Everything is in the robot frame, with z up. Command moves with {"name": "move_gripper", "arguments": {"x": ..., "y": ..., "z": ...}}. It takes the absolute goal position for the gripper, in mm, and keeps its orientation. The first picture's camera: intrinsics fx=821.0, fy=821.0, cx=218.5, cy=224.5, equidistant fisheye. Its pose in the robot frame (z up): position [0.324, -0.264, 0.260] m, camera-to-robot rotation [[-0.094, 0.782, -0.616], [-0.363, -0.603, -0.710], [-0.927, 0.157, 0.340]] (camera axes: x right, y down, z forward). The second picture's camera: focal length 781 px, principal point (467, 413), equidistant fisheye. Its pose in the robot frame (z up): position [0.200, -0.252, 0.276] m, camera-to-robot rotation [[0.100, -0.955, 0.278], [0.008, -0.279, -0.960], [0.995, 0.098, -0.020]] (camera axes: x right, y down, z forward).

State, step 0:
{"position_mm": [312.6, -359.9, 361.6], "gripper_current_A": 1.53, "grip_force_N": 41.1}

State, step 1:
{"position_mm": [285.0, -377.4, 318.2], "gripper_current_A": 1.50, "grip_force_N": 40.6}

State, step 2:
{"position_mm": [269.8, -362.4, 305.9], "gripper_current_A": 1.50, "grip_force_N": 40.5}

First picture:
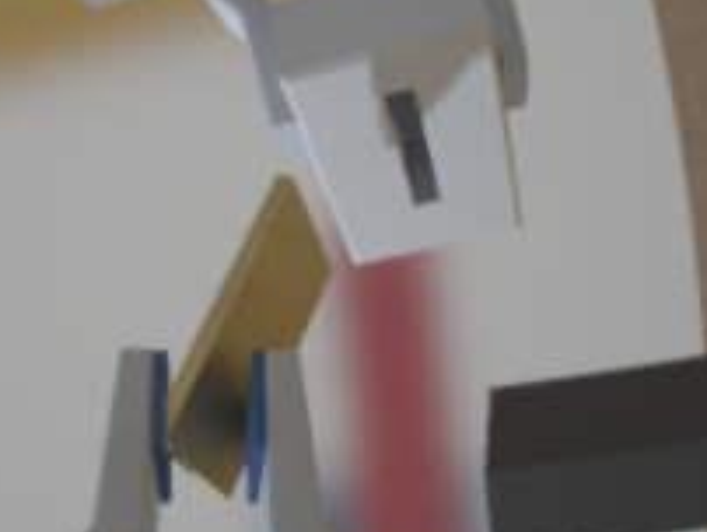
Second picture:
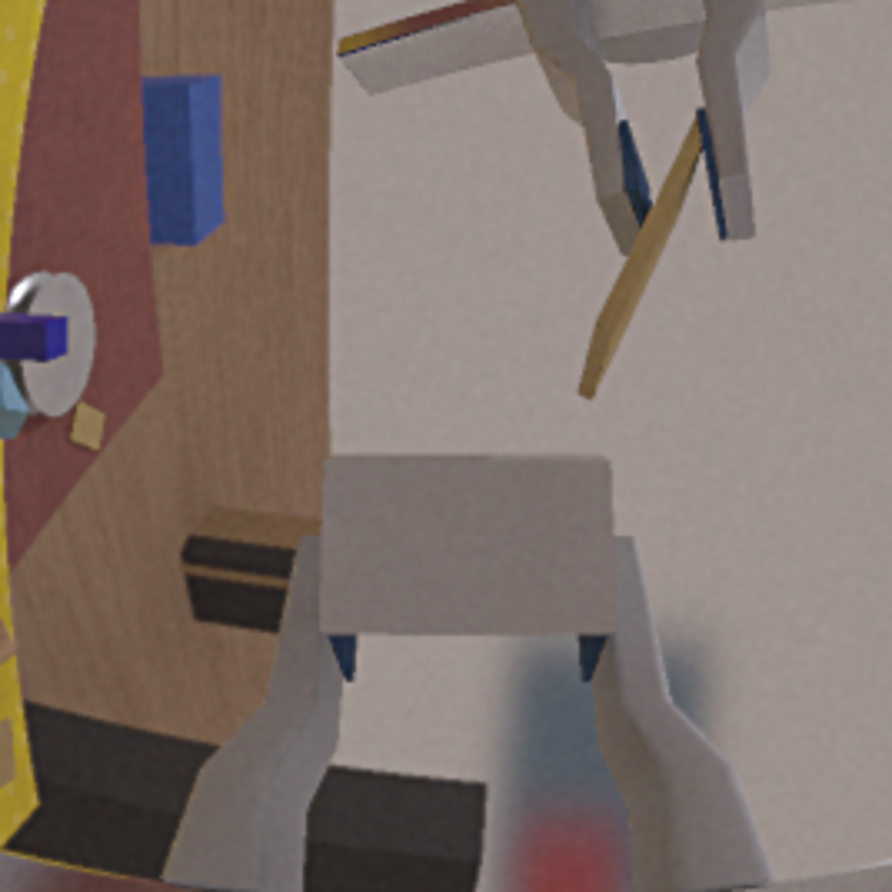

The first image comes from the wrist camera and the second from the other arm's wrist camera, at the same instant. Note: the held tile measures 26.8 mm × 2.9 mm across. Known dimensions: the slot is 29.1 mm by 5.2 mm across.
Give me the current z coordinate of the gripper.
305.9
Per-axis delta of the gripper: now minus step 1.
[-15.2, 15.0, -12.3]
